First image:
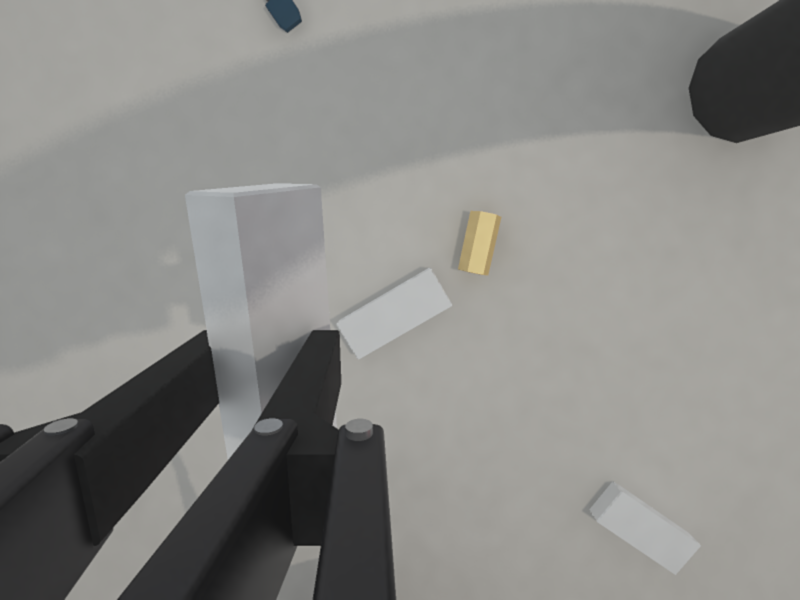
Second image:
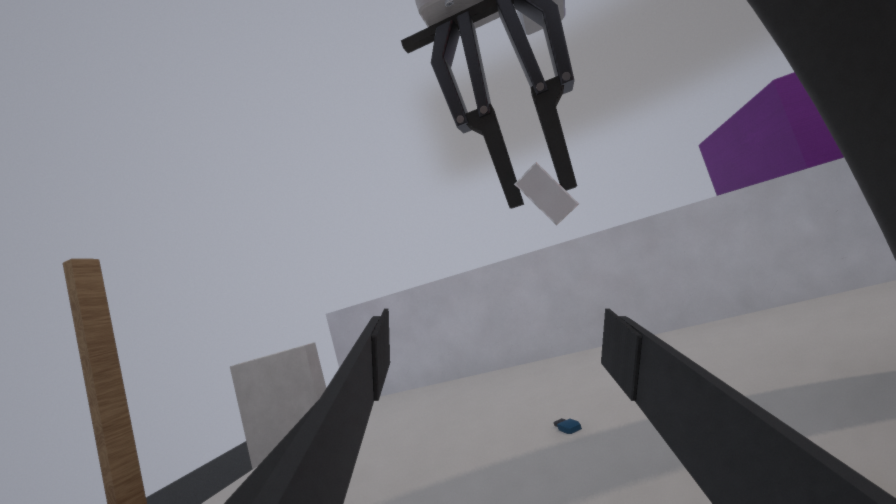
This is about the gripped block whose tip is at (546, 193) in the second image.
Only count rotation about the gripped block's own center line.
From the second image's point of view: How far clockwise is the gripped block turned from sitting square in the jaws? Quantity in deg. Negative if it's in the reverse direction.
-27
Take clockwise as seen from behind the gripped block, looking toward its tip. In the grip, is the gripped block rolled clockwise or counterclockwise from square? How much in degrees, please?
Clockwise, 27°
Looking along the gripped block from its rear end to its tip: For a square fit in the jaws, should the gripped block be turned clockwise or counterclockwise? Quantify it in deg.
Counterclockwise, 27°
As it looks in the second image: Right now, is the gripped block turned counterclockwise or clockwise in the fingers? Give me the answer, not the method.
Counterclockwise
